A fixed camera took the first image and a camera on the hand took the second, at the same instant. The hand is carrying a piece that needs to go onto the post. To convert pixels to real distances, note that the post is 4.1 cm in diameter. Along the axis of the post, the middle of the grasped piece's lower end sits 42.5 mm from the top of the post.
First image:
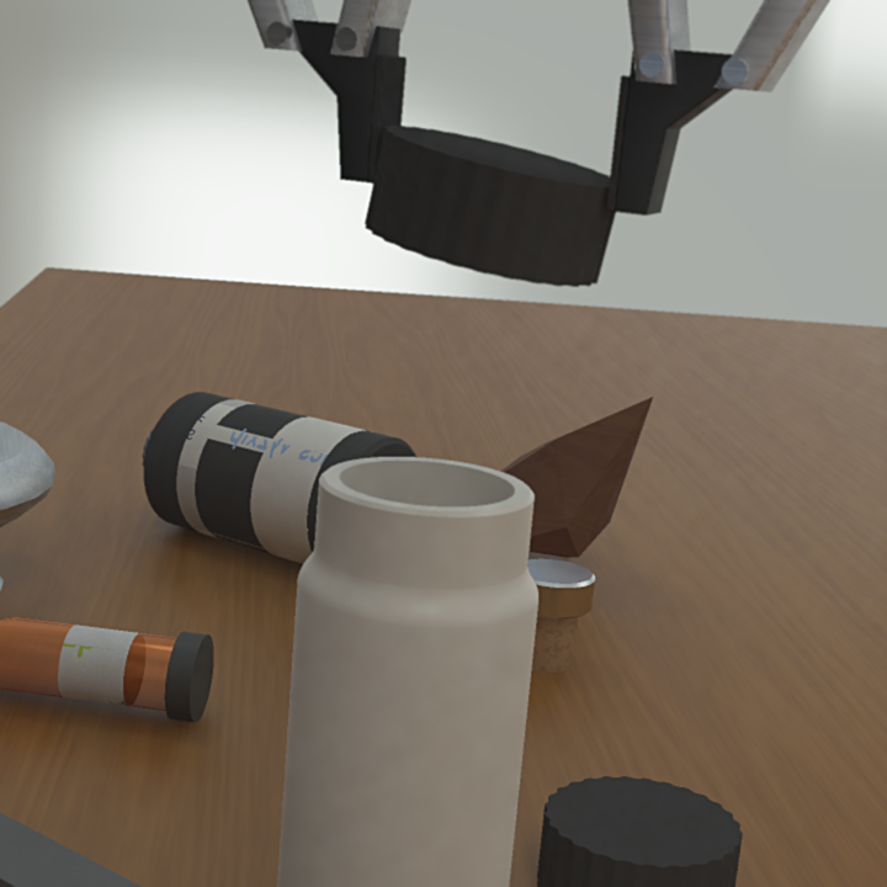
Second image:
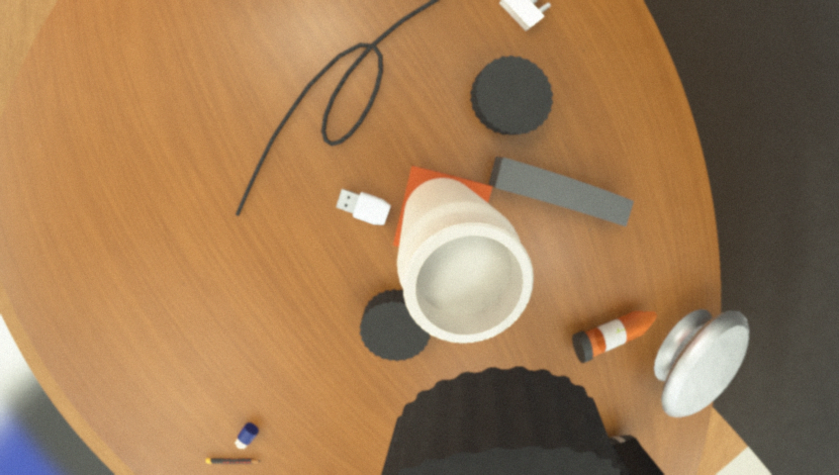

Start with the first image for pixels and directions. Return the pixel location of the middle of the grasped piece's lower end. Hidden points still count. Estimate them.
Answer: (481, 251)
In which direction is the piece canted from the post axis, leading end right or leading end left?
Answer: left
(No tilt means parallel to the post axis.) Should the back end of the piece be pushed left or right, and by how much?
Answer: Left, 8°
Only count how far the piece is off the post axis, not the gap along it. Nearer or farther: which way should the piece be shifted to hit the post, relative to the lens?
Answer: Nearer
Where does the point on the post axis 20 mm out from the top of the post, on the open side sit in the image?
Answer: (436, 379)
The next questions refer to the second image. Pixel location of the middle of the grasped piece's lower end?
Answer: (497, 443)
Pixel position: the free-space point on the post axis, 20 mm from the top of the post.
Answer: (483, 322)
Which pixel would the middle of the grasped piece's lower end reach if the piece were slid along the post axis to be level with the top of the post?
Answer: (470, 342)
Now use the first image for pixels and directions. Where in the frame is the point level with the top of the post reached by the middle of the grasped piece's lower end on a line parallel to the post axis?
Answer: (462, 462)
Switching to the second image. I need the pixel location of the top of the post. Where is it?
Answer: (470, 288)
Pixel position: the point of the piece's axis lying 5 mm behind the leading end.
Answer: (498, 460)
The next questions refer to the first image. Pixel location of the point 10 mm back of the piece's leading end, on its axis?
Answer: (493, 201)
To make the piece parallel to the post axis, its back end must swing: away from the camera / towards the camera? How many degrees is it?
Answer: 3° away
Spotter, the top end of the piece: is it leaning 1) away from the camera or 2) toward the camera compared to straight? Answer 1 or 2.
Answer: 2
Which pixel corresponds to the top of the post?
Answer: (427, 482)
